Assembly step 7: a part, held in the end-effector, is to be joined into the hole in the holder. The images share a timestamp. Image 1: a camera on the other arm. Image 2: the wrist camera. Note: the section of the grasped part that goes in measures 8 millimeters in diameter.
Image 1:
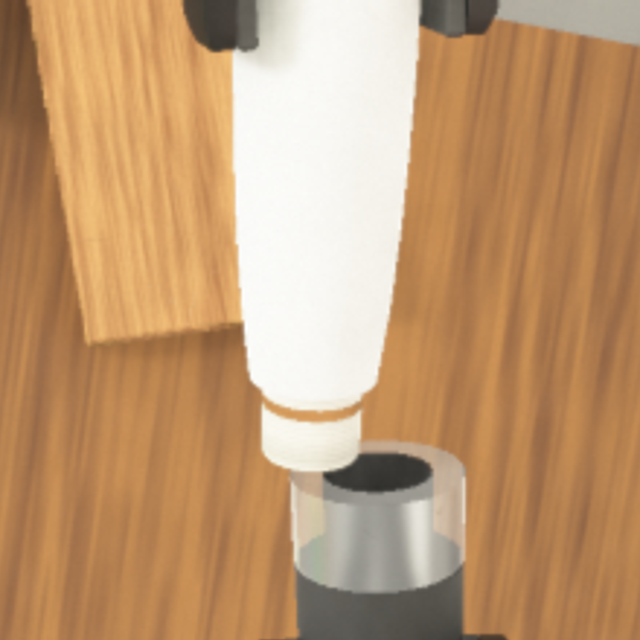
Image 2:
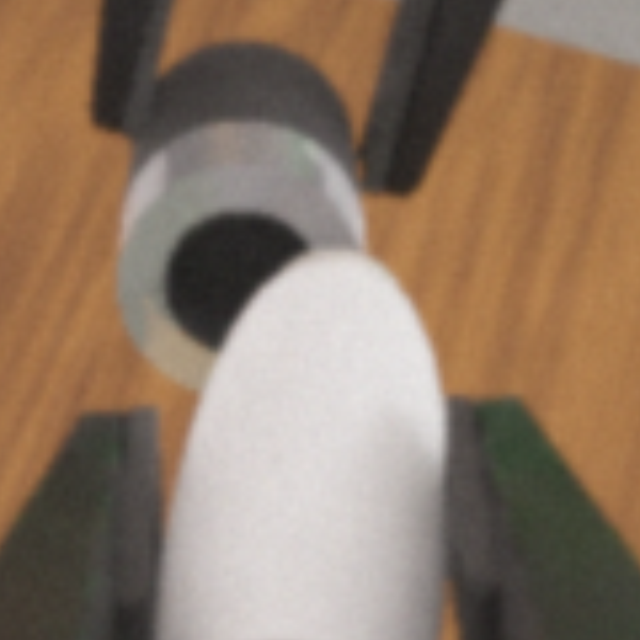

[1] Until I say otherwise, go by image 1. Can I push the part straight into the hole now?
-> No. Tilt the part's back end 4.3° to the left and 3.6° further from the camera, pivoting on its tip. Move the part 5.4 mm to the right. Then guide it straight in.
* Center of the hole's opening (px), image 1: (377, 471)
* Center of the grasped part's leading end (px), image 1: (310, 451)
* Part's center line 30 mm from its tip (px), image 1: (324, 64)
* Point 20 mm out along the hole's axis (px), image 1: (372, 224)
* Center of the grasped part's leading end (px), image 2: (335, 315)
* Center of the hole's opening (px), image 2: (241, 284)
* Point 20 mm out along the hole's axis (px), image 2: (240, 426)
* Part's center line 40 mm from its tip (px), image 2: (303, 584)
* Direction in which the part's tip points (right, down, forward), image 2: [0.06, -0.40, 0.91]
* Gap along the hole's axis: 1.9 mm
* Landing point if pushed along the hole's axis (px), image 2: (334, 302)
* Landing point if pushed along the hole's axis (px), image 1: (311, 473)
